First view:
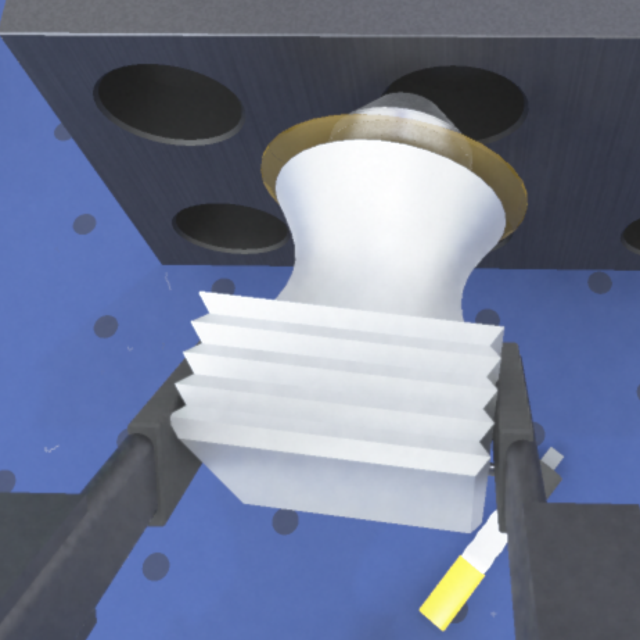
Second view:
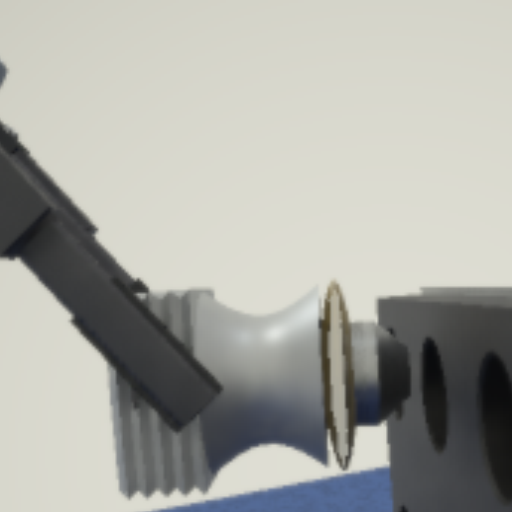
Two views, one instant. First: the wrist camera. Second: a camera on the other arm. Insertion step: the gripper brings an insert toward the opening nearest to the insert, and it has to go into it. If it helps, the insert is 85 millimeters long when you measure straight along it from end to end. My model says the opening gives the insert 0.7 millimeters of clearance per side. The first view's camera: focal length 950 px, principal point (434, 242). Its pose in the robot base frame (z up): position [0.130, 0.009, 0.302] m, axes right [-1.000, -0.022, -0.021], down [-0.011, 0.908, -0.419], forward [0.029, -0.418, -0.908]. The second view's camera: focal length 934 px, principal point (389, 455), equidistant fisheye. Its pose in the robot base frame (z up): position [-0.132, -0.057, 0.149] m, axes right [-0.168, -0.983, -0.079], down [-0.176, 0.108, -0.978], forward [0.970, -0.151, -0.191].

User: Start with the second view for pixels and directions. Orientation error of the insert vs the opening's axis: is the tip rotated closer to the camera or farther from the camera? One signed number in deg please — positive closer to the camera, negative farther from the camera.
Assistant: 6
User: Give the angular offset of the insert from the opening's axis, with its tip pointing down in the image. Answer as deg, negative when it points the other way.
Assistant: 2
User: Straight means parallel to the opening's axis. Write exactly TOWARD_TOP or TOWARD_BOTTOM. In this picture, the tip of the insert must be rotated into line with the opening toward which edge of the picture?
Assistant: TOWARD_TOP
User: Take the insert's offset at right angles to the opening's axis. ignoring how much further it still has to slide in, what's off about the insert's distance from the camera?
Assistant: it's too far
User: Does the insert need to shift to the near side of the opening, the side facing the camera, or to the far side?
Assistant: near
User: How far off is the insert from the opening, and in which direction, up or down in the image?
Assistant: 7.8 mm up
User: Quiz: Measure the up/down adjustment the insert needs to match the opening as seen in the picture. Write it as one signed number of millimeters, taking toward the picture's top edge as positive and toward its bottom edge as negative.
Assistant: -7.8 mm
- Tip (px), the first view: (407, 112)
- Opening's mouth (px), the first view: (453, 109)
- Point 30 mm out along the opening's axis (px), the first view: (451, 225)
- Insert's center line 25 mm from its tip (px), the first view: (391, 209)
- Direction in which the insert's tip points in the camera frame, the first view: [0.13, -0.89, 0.44]
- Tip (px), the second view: (408, 371)
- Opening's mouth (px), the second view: (433, 395)
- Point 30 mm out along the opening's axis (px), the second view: (331, 405)
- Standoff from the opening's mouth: 0.0050 m
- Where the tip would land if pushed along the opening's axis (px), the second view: (424, 369)
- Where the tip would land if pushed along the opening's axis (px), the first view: (408, 93)
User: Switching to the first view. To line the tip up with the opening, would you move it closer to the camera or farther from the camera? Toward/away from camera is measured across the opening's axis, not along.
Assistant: Farther
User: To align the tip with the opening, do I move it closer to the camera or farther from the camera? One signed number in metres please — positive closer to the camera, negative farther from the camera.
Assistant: -0.0062
